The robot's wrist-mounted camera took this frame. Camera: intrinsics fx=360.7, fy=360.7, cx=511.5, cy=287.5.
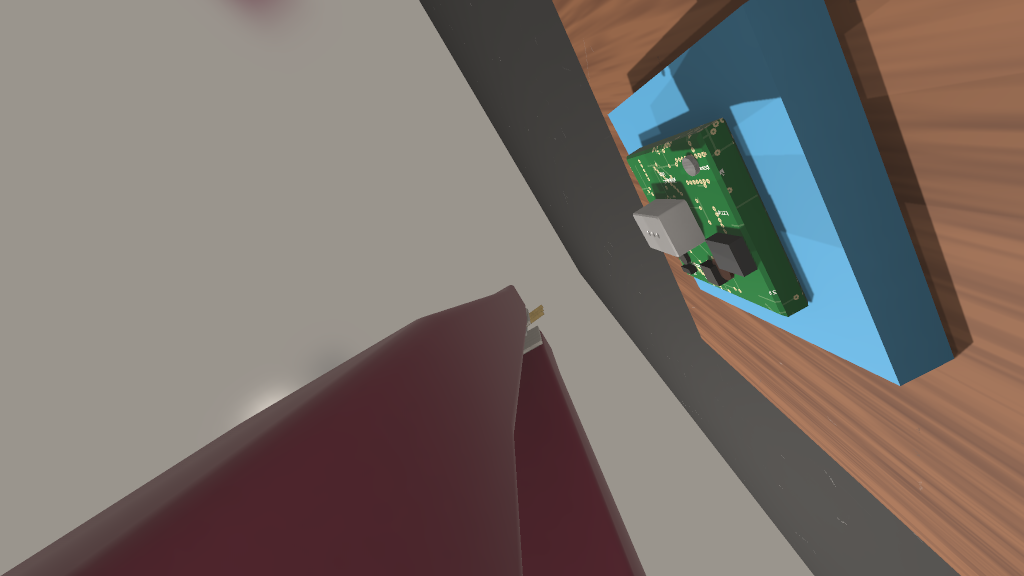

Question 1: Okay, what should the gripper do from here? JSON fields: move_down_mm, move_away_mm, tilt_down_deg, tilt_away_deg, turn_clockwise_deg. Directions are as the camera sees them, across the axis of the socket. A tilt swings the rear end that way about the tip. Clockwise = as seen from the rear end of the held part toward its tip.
{"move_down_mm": -1.9, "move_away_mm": -2.3, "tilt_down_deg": -4, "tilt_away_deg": -4, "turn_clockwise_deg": 3}
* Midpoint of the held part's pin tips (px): (542, 309)
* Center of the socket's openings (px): (653, 234)
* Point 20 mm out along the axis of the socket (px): (595, 269)
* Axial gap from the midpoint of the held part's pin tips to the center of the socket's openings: 40.4 mm
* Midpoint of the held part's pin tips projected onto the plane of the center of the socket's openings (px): (654, 240)
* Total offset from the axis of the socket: 3.0 mm
